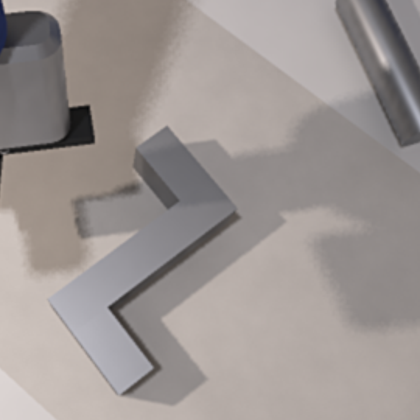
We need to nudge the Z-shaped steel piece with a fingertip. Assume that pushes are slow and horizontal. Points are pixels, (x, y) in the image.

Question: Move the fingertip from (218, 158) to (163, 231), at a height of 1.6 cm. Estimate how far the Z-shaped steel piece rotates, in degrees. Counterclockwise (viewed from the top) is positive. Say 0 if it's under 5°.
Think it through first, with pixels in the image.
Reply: In the image, it goes mostly down.
The center of mass is at (142, 259).
The push's line passes through the center of mass.
Pushing down, through the center of mass, slides it with almost no turn.
Answer: 0
